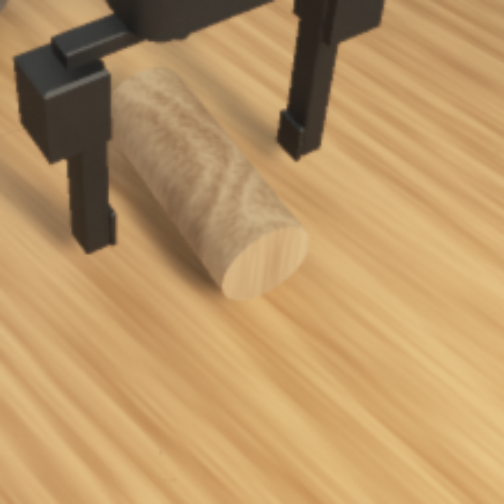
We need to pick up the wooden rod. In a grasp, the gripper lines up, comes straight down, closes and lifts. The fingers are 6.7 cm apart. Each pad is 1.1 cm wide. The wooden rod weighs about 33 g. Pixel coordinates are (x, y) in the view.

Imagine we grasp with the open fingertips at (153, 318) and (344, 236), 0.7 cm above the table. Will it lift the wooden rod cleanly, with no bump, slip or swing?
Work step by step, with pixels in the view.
Way in: clear.
The fingers overlap it by 2.4 cm from their tips.
Width at the pads: 2.9 cm
Once gripped, the pads press on it head-on.
Weight: about 33 g
Center of mass: (200, 178), 3.6 cm horizontally from the middle of where it's gripped
The pads can hold that.
Answer: Yes.
